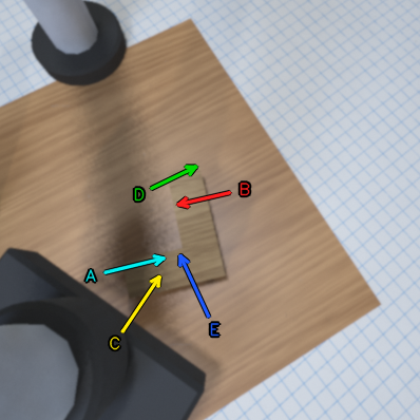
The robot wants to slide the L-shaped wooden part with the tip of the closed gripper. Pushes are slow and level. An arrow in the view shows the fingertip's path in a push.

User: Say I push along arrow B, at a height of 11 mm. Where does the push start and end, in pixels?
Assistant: From (229, 192) to (178, 204)

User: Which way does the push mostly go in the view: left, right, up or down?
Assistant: left

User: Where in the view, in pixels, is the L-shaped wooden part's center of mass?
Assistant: (183, 240)

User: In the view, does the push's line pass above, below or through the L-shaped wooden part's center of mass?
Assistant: Above it

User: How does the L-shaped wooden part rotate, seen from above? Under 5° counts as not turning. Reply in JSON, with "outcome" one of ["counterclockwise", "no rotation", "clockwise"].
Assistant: {"outcome": "counterclockwise"}
